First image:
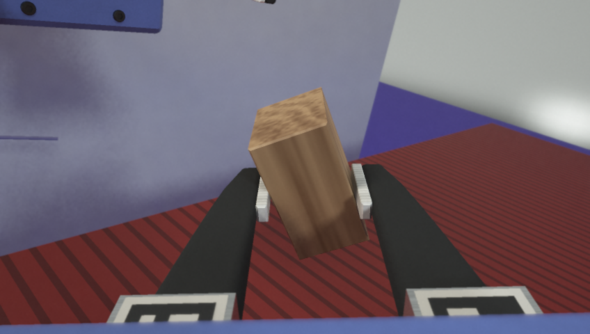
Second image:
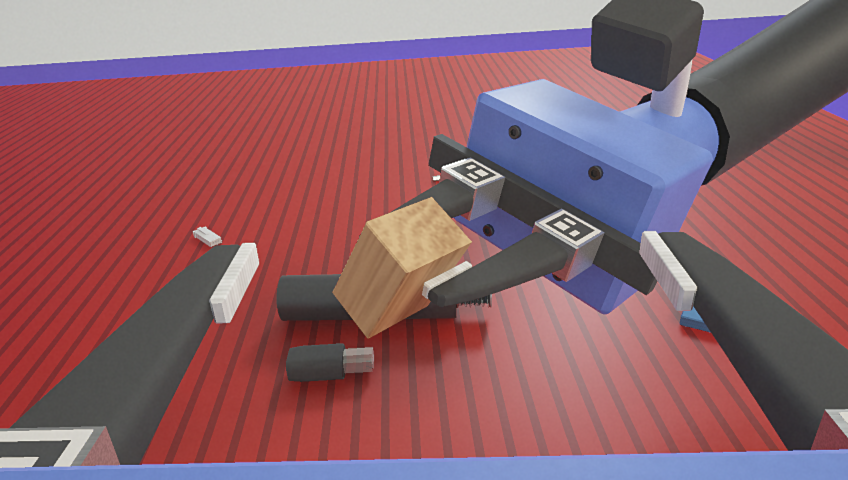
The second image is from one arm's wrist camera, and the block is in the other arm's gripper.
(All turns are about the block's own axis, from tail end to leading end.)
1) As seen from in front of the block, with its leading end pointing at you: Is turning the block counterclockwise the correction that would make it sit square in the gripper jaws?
Yes
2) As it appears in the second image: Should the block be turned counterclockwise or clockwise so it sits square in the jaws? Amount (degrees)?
Counterclockwise, 18°
